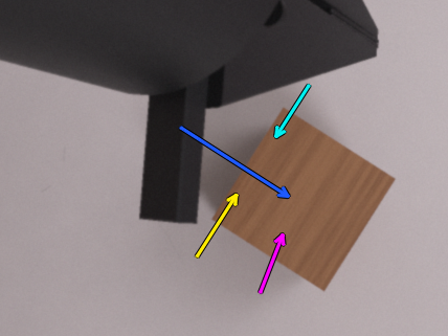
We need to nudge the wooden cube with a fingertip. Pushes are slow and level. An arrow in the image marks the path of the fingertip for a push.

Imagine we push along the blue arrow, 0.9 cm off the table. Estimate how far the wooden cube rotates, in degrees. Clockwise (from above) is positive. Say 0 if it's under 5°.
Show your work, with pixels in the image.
The push goes from [181, 127] to [287, 196].
In the image, it goes mostly right.
The center of mass is at [297, 199].
The push's line passes through the center of mass.
Pushing right, through the center of mass, slides it with almost no turn.
Answer: 0
